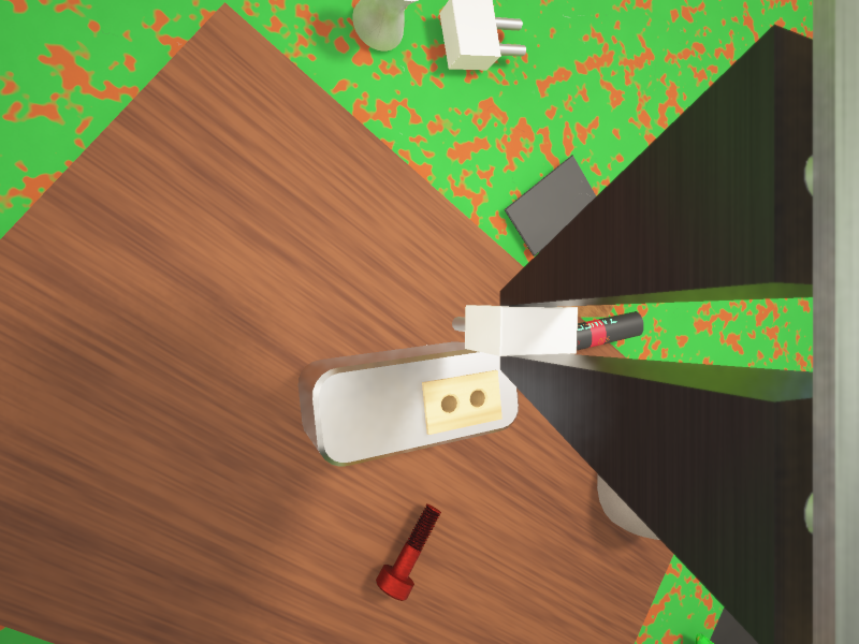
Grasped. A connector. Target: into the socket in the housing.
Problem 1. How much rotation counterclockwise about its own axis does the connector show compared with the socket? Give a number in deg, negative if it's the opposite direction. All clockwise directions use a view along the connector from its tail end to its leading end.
-6

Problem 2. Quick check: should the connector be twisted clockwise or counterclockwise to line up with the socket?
counterclockwise

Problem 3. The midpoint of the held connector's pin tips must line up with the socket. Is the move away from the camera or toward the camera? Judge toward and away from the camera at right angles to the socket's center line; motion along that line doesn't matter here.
Away

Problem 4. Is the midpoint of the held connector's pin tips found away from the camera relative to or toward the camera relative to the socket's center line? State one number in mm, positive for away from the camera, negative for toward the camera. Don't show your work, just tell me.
-9

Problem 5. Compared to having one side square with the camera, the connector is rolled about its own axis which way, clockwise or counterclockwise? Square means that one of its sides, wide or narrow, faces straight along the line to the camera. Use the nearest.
Counterclockwise

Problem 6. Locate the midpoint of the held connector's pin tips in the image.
(473, 323)

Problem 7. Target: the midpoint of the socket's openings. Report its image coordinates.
(464, 401)

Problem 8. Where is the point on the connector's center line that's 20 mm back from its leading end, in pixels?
(504, 327)

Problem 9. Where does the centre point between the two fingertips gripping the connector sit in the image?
(524, 329)

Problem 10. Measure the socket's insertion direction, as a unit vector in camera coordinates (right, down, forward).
[-0.40, 0.00, 0.92]

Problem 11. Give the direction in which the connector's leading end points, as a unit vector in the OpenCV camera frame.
[-0.40, -0.05, 0.91]

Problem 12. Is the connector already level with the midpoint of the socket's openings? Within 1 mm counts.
No

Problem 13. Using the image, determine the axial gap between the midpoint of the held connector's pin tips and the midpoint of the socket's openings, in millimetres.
14 mm

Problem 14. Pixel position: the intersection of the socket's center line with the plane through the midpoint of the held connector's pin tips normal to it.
(482, 407)

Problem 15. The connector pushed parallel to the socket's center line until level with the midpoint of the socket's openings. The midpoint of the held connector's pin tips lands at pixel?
(456, 323)

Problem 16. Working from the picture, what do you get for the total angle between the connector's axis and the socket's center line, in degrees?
3°
